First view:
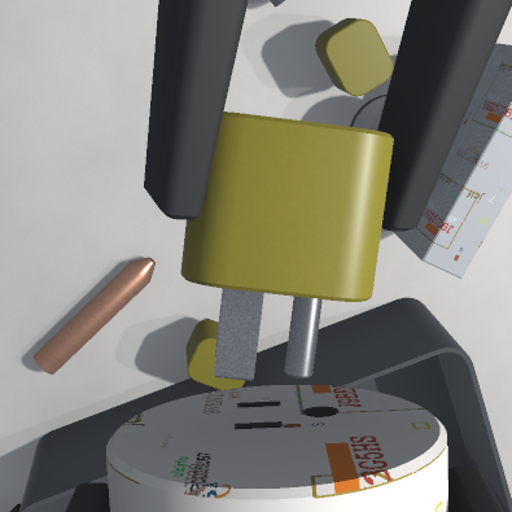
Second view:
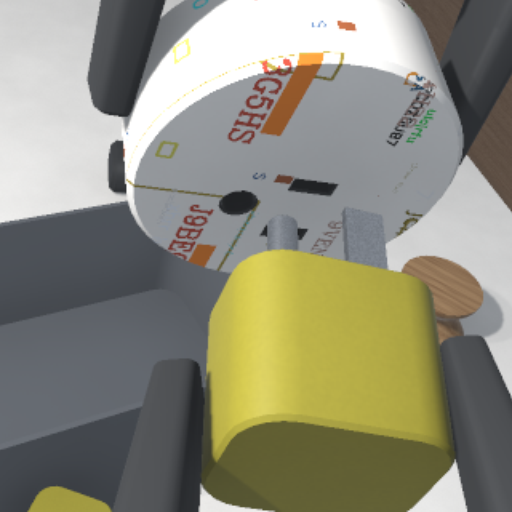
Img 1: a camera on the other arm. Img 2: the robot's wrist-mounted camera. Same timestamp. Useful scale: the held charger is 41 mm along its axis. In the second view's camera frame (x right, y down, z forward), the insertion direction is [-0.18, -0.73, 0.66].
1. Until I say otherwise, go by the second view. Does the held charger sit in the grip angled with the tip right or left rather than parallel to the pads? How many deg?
right, 2 deg
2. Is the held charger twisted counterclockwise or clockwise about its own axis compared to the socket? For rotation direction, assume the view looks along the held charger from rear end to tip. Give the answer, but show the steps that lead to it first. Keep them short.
Across its tip, its midline runs from [268, 219] to [364, 240]
Matched to the socket, that would run from [269, 217] to [363, 241]
So it's rolled about 3° counterclockwise
Final answer: counterclockwise
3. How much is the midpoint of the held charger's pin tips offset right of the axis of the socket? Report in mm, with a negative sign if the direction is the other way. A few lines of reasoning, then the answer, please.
Tip at [317, 230], socket at [270, 207]
Gap along the axis ≈ 9.3 mm
Pushed straight in, it lands at [307, 184]
Its miss has a component of 40.1 px right
Scale that way ≈ 5.98 px/mm
Offset = 40.1 / 5.98 = 6.7 mm
Final answer: +6.7
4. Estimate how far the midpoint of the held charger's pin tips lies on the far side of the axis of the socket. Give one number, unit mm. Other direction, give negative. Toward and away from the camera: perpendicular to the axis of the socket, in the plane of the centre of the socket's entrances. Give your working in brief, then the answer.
The second view: tip at [317, 230], socket at [270, 207]
The first view: tip at [263, 372], socket at [287, 413]
Let g be the gap along the axis, d the offset away from the second view's camera, and s the offset to the right in the second view
s ≈ 6.7 mm
In the second view it looks 5.0 mm out along the axis: 0.8 g + 0.6 d - 0.01 s = 5.0
In the first view it looks -3.7 mm across the axis (right is positive): -0.51 d - 0.86 s = -3.7
Solving: g = 9.4 mm, d = -4.0 mm
Final answer: -4.0
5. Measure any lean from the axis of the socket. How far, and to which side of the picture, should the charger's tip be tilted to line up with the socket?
8° to the left
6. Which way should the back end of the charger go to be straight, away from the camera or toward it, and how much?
Away from the camera, 5 degrees.
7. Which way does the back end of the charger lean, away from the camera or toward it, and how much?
Toward the camera, 5 degrees.
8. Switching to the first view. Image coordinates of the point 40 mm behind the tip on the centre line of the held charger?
[293, 131]
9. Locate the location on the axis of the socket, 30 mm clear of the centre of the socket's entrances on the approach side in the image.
[280, 244]
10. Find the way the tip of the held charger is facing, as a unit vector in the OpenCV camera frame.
[-0.12, 0.99, 0.12]
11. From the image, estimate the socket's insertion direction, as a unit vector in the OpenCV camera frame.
[0.05, 0.99, 0.12]
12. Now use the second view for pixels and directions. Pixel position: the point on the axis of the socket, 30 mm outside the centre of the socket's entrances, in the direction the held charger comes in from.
[301, 367]
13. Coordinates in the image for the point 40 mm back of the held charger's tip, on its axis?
[326, 469]
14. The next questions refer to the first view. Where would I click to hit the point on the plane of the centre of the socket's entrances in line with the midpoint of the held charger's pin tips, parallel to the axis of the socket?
[265, 425]
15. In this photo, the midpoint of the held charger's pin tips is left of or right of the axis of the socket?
left
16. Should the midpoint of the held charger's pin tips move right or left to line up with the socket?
right
